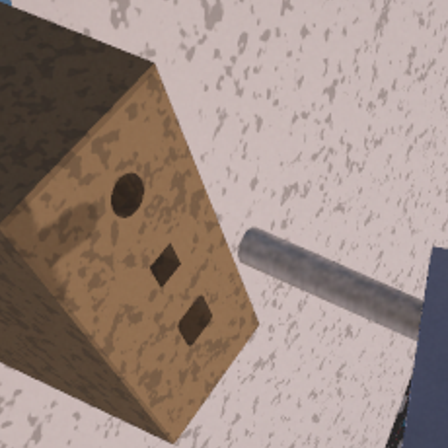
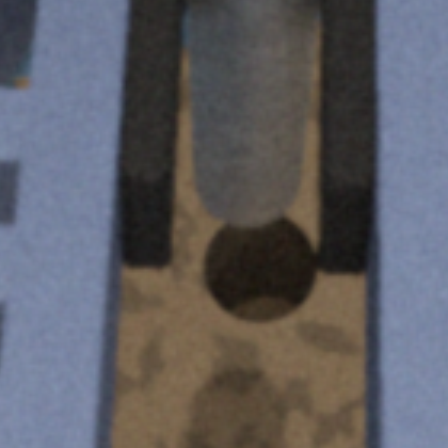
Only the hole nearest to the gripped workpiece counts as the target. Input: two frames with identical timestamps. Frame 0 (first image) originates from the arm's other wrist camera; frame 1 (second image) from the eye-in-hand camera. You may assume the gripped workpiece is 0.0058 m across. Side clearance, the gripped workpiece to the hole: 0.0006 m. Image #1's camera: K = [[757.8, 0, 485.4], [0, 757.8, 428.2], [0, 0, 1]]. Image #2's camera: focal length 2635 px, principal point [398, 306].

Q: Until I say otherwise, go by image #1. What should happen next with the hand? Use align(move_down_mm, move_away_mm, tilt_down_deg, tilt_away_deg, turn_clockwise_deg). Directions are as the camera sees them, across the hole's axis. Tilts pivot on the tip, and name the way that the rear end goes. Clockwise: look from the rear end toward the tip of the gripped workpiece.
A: align(0.3, 0.2, -1, -2, 0)

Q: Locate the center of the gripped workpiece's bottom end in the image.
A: [249, 245]

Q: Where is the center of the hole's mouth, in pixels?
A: [127, 195]

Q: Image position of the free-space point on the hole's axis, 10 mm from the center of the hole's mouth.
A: [183, 219]

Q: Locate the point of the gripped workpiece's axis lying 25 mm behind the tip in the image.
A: [398, 311]

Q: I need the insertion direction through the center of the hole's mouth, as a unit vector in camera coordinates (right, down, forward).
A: [-0.91, -0.40, 0.14]

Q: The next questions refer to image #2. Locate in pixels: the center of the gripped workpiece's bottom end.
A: [247, 175]

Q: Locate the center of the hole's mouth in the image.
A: [260, 266]

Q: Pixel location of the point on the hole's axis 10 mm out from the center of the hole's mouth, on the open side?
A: [257, 228]

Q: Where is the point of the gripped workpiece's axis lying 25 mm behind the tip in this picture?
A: [252, 26]

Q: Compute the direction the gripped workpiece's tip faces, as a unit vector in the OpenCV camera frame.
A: [-0.06, 0.22, 0.97]

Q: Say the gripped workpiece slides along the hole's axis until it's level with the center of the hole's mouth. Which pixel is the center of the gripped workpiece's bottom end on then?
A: [255, 264]

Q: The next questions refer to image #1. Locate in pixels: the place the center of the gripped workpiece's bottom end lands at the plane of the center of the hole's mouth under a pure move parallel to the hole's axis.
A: [127, 193]

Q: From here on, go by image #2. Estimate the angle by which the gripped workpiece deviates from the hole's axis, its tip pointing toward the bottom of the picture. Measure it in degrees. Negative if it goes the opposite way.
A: 1

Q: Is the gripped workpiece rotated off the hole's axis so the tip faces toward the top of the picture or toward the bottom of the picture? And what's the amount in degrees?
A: Down, 1 degree
